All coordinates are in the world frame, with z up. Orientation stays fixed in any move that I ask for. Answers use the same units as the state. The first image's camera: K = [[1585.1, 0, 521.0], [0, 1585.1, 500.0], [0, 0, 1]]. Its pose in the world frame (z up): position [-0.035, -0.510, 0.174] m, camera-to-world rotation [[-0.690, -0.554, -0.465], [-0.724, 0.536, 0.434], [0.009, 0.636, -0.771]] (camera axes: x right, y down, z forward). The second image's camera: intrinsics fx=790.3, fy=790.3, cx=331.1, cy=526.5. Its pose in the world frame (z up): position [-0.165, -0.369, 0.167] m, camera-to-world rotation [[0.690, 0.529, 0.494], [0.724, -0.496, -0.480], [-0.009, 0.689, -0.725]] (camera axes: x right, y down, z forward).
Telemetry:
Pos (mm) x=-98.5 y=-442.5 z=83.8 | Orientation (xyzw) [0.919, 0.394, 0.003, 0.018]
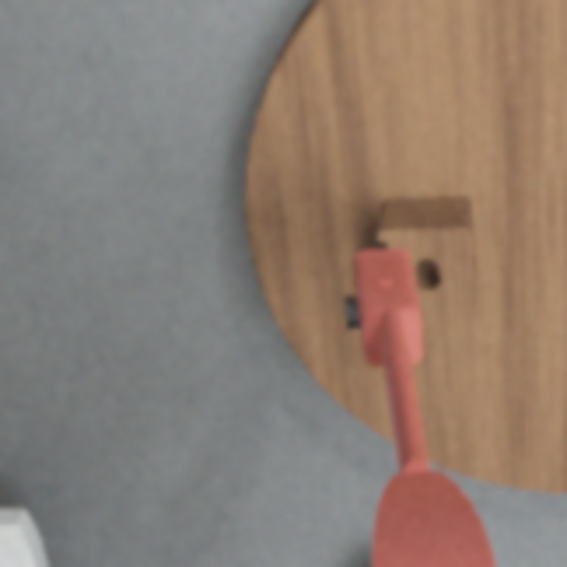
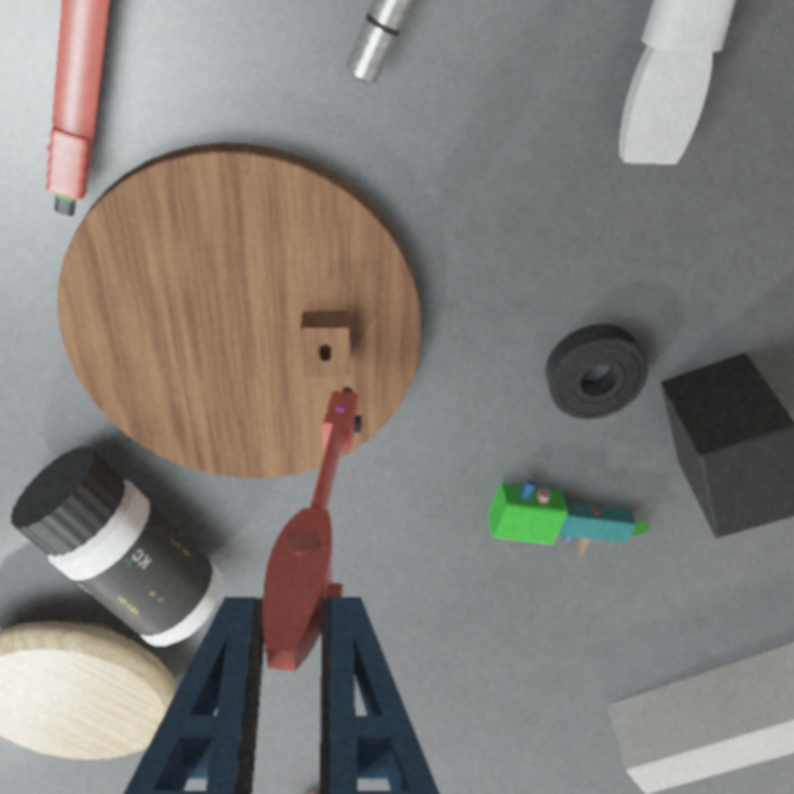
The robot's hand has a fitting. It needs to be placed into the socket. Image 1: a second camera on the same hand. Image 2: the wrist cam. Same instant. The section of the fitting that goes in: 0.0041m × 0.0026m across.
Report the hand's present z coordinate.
83.8
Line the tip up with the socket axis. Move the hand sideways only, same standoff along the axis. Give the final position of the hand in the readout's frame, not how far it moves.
x=-106.6 y=-441.6 z=83.8
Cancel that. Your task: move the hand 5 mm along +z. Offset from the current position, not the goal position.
x=0.0 y=0.0 z=5.0
